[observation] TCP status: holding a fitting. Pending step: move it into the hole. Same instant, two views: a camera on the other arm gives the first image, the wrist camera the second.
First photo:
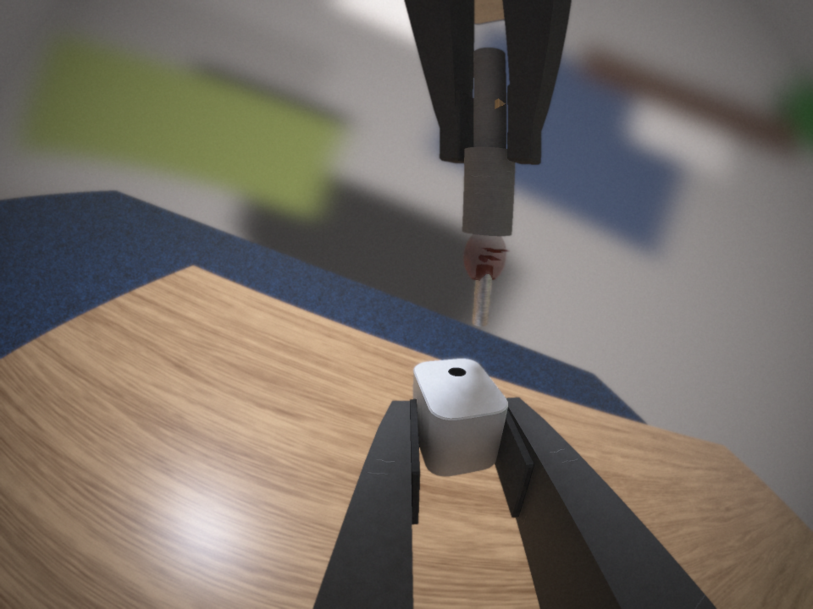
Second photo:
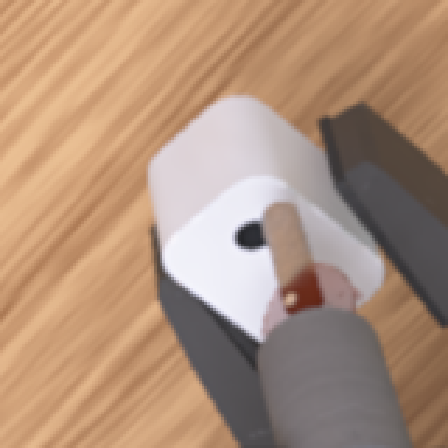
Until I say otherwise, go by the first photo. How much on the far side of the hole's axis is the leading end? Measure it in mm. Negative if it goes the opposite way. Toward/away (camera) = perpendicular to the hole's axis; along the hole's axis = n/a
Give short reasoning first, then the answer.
The first photo: leading end at (480, 323), hole at (457, 371)
The second photo: leading end at (279, 215), hole at (253, 235)
Let g be the gap along the axis, d the offset away from the first photo's camera, and s the offset to the right in the first photo
s ≈ 4.2 mm
In the first photo it looks 11.9 mm out along the axis: 0.87 g + 0.5 d - 0.02 s = 11.9
In the second photo it looks -1.3 mm out along the axis: 0.62 g - 0.78 d - 0.11 s = -1.3
Solving: g = 9.0 mm, d = 8.3 mm
So: 8.3
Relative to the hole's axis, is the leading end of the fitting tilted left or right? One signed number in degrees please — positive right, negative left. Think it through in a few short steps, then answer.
Leading end at (480, 323)
50 mm back along its center line: (490, 106)
If it were straight, that would be at (490, 106)
The difference has a component of 0.0 px right
At about 4.59 px/mm, that's 0.0 / 4.59 = 0.0 mm
Its tail end leans asin(0.0 / 50) = 0° that way
So: 0
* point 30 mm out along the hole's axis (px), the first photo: (466, 238)
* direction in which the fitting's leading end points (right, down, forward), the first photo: [-0.01, 0.95, 0.32]
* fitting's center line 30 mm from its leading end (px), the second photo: (335, 415)
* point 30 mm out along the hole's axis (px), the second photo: (301, 423)
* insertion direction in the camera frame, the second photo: [0.01, -0.66, 0.75]
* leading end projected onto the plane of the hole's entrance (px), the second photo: (265, 164)
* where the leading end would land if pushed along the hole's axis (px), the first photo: (476, 357)
